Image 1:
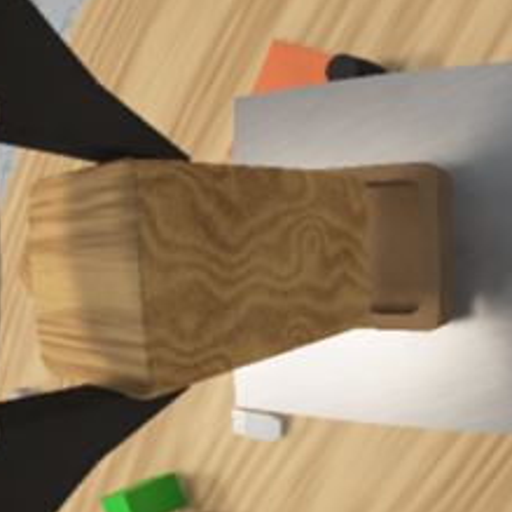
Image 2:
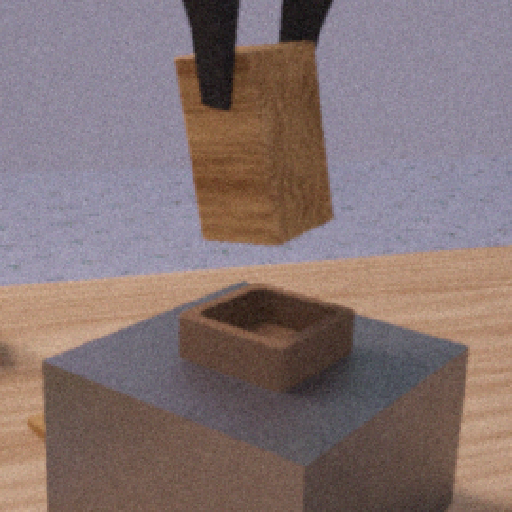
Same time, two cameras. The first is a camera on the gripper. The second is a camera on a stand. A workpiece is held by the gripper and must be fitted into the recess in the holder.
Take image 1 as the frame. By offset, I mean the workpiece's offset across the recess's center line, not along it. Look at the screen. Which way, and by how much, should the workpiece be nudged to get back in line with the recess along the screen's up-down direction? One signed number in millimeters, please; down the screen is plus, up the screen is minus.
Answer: -1.6 mm
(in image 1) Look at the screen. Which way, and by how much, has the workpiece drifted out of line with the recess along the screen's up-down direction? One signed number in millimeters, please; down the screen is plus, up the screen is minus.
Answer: +1.6 mm
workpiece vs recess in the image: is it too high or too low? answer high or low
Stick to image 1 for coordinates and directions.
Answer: low
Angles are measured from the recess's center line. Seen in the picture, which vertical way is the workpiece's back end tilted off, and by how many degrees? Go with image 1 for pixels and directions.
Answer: Down, 5°
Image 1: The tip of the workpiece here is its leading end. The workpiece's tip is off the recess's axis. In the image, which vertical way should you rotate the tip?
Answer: Down
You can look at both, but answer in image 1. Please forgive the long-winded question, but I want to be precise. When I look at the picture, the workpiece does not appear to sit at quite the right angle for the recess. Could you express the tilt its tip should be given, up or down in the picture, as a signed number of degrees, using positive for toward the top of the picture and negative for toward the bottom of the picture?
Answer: -5°
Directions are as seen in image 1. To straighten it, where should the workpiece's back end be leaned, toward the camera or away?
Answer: It should be leaned toward the camera.
